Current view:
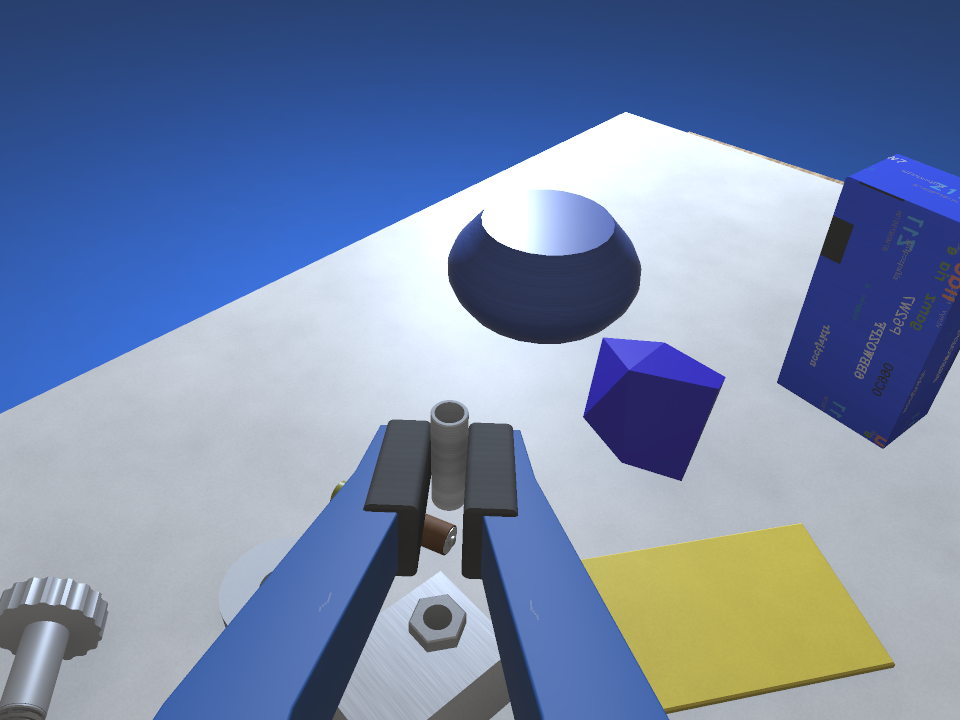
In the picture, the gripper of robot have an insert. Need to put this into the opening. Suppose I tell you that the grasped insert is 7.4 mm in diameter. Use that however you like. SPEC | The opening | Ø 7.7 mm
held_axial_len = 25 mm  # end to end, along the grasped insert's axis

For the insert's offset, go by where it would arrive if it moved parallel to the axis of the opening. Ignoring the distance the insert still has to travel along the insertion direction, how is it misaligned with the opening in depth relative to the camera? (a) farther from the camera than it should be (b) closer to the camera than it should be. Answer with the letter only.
b
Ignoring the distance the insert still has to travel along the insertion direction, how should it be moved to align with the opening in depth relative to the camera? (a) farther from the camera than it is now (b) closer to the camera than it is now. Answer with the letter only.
a
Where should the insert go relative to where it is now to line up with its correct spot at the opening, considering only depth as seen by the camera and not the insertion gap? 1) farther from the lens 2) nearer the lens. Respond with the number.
1
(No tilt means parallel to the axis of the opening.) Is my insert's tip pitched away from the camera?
Yes.
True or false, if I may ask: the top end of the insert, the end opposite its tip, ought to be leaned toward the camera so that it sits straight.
False
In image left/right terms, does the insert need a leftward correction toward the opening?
Yes
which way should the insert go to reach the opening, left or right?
left
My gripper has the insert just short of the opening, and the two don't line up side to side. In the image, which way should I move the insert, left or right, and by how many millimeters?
Left, 3.0 mm
